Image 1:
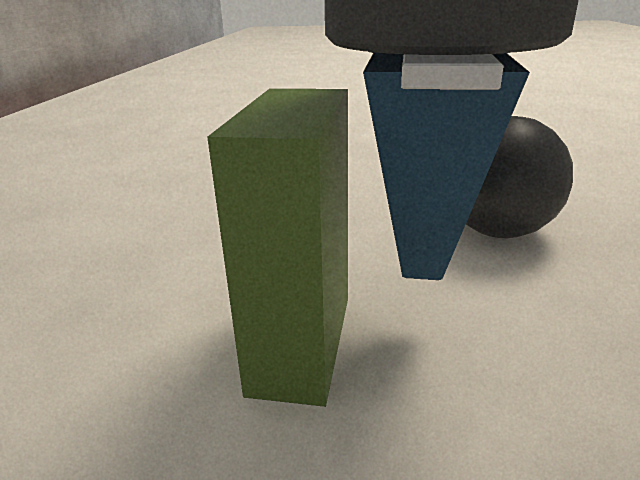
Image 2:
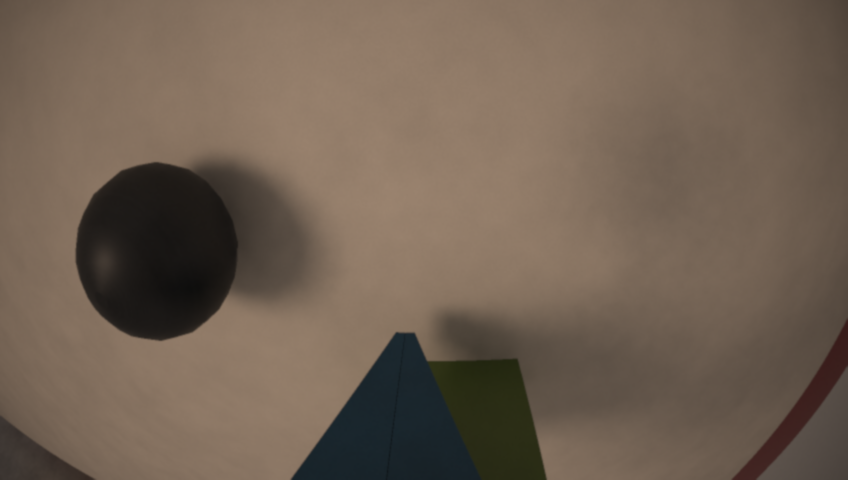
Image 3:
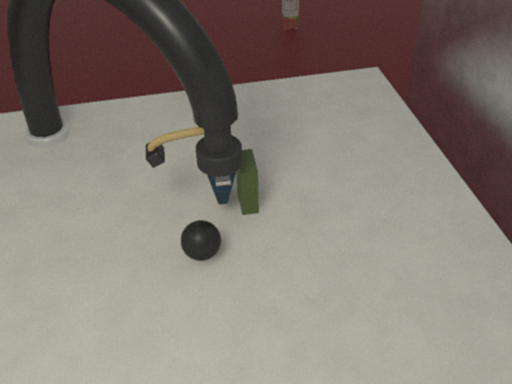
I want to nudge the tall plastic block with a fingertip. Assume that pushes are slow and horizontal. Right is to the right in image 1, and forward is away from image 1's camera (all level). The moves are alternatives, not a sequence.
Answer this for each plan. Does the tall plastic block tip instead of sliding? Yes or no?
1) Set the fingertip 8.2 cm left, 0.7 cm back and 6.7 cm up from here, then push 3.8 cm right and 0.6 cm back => Yes
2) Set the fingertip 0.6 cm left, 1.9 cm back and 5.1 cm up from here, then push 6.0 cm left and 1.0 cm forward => Yes
